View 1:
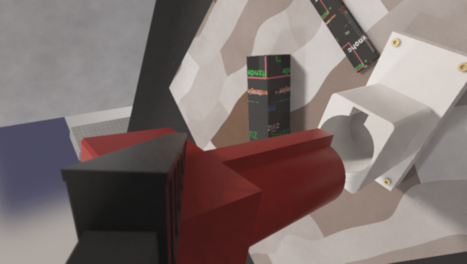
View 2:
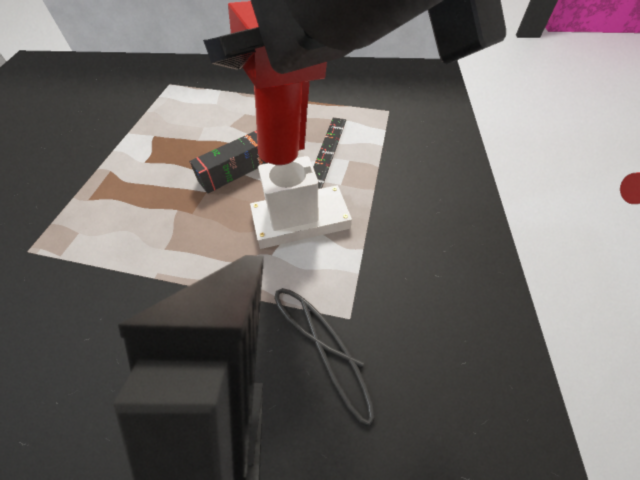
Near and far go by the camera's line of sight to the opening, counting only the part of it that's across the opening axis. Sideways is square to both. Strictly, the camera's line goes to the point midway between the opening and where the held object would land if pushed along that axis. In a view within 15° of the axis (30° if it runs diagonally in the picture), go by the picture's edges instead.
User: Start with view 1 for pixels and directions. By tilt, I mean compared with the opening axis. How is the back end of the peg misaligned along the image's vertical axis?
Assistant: Tilted up
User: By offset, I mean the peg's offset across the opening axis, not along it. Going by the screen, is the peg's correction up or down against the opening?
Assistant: The correction is up on the screen.
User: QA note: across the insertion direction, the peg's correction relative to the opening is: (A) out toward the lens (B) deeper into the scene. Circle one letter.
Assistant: A
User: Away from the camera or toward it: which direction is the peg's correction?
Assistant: Toward the camera.
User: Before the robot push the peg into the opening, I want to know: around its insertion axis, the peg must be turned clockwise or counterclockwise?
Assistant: Clockwise
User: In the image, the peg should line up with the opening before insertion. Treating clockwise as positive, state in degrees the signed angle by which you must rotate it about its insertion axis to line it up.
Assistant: +11°
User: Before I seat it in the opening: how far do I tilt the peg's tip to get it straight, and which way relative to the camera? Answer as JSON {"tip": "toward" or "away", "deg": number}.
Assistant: {"tip": "toward", "deg": 5}
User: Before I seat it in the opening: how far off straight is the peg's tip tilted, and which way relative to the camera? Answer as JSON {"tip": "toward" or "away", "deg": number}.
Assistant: {"tip": "away", "deg": 5}
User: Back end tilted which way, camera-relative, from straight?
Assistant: Toward the camera.
